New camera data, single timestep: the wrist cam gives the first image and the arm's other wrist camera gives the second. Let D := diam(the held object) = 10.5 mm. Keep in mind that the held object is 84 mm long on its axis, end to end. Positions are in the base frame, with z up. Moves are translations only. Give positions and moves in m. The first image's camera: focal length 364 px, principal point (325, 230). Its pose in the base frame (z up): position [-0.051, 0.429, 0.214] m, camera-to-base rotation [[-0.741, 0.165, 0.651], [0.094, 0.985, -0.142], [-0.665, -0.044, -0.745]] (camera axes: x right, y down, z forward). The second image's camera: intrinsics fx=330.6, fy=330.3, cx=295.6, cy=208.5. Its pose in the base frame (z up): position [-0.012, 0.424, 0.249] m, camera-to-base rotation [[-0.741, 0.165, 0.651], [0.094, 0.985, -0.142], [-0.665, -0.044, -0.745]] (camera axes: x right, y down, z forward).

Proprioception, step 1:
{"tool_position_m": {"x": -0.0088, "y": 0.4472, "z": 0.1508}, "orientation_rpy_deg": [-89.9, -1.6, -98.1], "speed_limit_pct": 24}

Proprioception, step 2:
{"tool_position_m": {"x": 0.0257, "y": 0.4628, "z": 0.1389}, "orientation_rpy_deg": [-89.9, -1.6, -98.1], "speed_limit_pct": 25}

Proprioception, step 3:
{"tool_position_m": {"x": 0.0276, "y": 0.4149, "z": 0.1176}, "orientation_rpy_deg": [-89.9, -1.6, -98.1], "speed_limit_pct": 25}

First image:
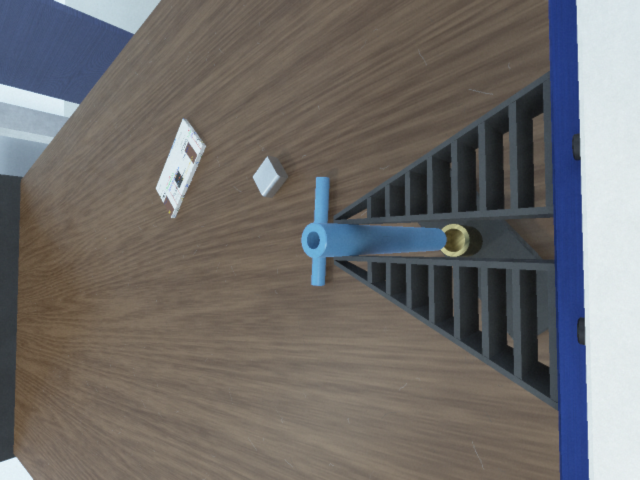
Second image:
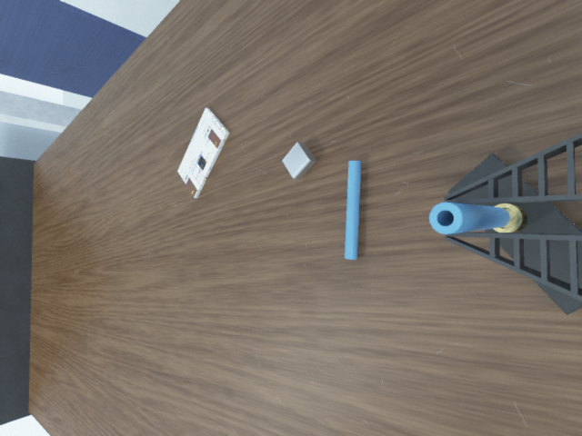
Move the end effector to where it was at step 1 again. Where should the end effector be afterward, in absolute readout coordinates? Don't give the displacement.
{"x": -0.0088, "y": 0.4472, "z": 0.1508}
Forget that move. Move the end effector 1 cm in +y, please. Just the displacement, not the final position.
{"x": 0.0000, "y": 0.0100, "z": 0.0000}
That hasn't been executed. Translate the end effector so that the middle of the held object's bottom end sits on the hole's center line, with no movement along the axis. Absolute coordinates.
{"x": 0.0284, "y": 0.4147, "z": 0.1176}
